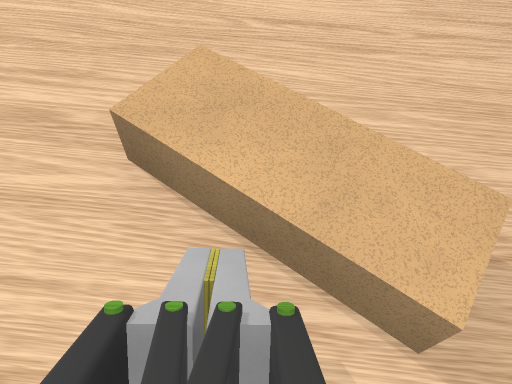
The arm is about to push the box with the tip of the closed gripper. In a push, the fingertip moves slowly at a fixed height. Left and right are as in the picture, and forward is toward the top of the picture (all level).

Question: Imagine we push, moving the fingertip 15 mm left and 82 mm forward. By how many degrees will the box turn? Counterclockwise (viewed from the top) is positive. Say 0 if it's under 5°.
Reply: -21
